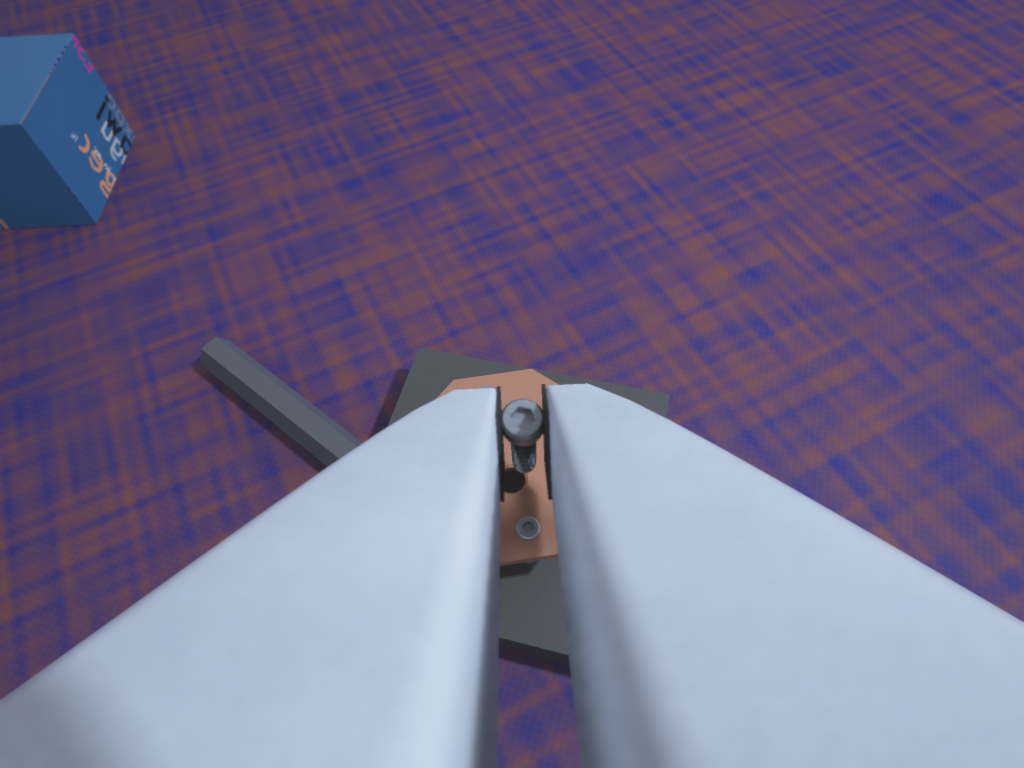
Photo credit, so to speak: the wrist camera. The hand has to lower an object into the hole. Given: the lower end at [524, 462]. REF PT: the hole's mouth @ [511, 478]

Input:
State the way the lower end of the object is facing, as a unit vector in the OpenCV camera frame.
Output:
[0.03, 0.43, 0.90]
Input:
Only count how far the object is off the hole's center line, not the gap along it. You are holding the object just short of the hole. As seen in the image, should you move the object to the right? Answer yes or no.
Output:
No
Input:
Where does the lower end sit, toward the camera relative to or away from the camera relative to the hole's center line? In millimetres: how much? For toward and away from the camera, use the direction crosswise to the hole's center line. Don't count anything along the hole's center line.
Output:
away, 0.4 mm
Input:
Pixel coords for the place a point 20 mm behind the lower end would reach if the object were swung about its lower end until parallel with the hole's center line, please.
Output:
[522, 413]
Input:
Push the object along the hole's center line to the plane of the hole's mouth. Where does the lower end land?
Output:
[525, 476]
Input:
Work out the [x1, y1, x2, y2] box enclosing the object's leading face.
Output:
[512, 451, 536, 473]
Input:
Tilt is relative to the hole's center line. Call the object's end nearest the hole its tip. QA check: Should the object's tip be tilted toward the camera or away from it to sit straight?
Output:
The tip should be tilted 7° toward the camera.
